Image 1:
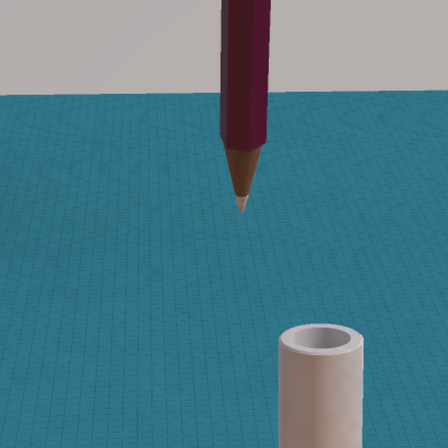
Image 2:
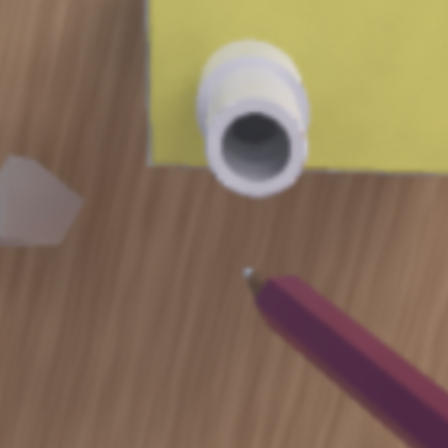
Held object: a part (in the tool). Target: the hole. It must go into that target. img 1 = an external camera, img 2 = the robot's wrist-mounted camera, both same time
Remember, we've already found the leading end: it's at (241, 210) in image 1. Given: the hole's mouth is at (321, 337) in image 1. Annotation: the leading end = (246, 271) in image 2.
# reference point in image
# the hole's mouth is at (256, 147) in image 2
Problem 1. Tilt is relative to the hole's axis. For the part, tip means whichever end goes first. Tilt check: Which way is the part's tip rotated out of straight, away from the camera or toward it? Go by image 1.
The tip is rotated 19° away from the camera.
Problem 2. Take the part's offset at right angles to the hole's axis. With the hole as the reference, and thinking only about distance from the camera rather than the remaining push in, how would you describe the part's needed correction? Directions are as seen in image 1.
Further from the camera
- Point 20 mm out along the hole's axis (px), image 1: (322, 232)
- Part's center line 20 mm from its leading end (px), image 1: (243, 113)
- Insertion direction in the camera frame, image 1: [-0.02, 0.94, 0.34]
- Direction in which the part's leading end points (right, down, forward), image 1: [-0.06, 0.78, 0.62]
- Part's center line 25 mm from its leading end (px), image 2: (308, 321)
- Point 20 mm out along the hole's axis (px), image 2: (258, 167)
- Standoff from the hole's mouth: 24.8 mm
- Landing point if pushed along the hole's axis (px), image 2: (244, 238)
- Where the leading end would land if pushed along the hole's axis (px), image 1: (242, 343)
